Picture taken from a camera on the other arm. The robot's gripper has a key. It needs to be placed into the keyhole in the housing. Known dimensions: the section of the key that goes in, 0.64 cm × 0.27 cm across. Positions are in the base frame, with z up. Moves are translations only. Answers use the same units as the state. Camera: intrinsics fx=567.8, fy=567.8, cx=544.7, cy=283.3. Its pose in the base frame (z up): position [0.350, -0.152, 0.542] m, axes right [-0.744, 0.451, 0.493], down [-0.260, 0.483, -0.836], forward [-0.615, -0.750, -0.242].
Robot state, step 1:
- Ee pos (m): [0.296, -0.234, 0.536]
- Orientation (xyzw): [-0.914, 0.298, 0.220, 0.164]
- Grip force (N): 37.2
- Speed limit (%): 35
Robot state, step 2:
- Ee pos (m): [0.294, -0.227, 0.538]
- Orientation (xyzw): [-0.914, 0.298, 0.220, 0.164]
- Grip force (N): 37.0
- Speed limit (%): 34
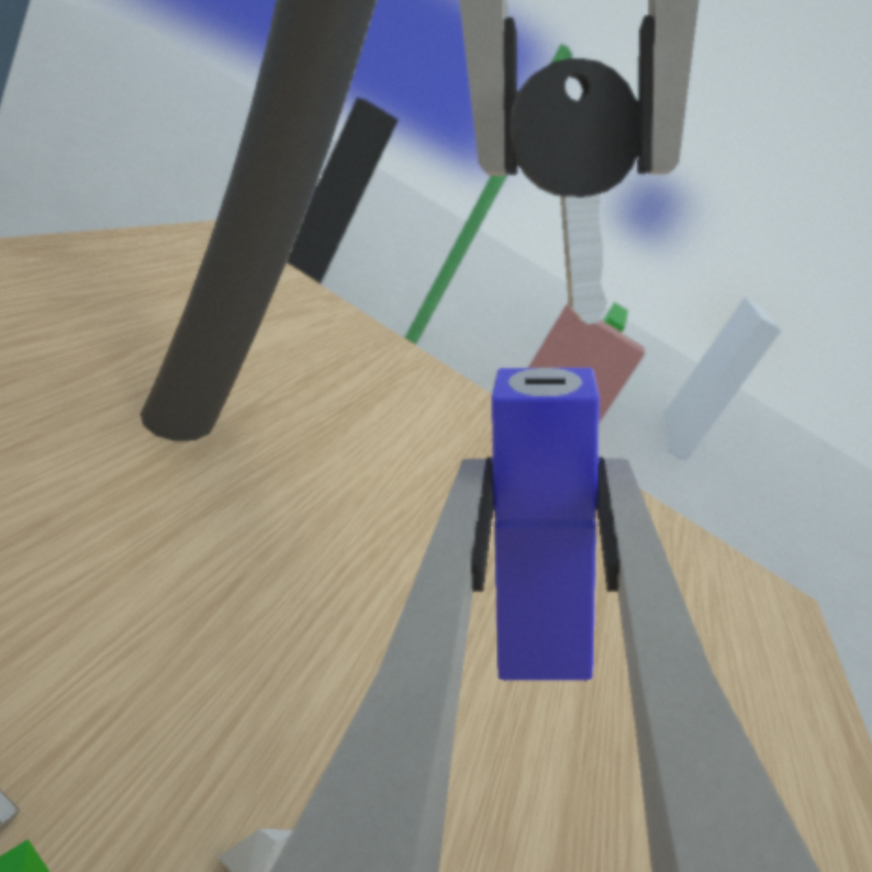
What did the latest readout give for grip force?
37.0 N
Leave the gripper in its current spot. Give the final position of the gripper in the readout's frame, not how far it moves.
[0.294, -0.227, 0.538]
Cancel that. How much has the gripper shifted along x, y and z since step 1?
[-0.002, 0.007, 0.002]
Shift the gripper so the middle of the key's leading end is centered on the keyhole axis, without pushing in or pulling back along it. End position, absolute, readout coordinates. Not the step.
[0.301, -0.229, 0.534]
